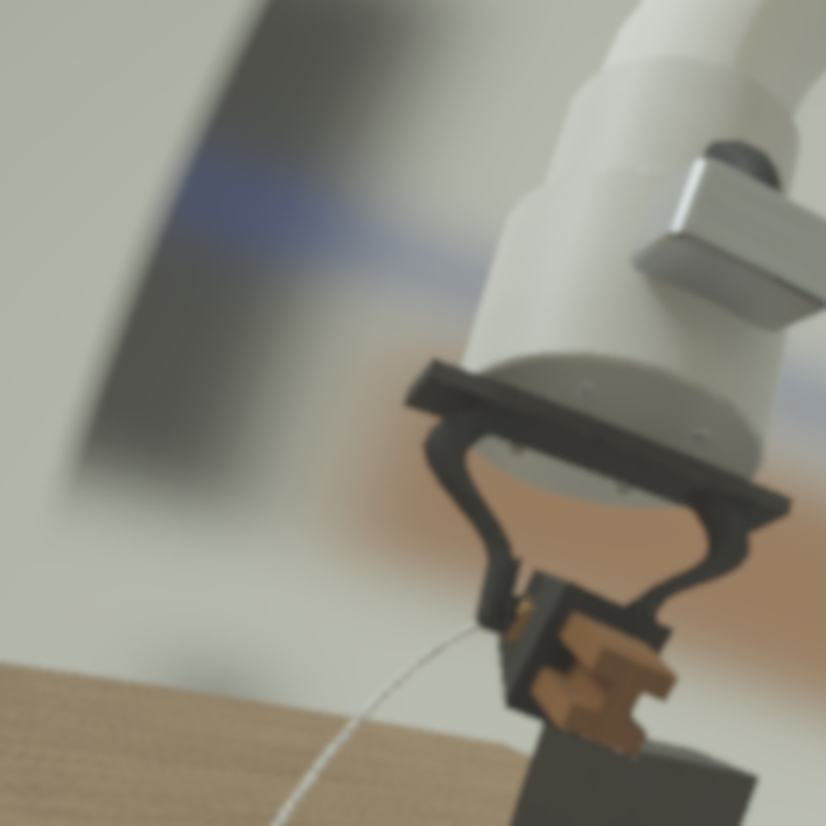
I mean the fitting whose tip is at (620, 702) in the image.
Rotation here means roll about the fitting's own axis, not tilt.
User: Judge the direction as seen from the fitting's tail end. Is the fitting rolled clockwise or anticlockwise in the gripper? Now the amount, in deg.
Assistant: 6° anticlockwise

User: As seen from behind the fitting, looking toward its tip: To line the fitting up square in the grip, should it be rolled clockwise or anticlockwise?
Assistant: clockwise
